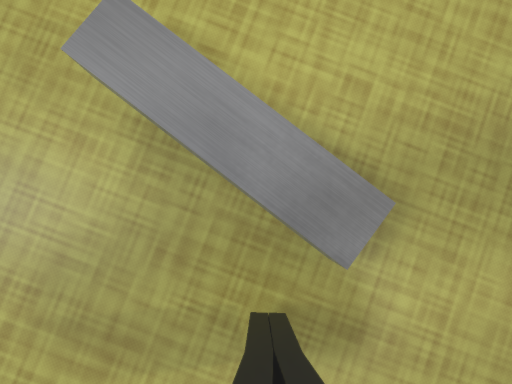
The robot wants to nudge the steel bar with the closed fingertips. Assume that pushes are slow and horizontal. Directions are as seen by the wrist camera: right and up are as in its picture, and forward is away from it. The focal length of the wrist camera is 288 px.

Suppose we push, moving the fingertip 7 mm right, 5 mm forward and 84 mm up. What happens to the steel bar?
It slides, and turns counterclockwise by about 30° (seen from above).
